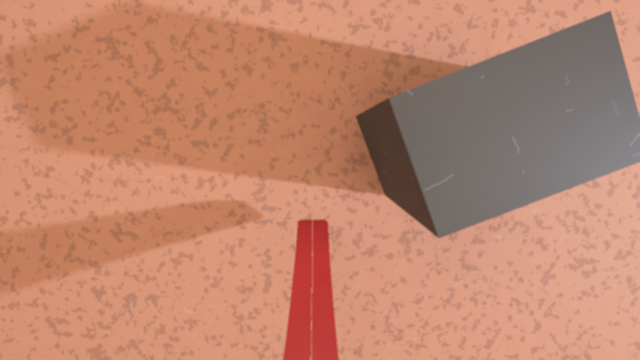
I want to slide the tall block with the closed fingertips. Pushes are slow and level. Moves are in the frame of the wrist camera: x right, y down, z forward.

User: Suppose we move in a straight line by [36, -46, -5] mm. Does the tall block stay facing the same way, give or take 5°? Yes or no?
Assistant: No
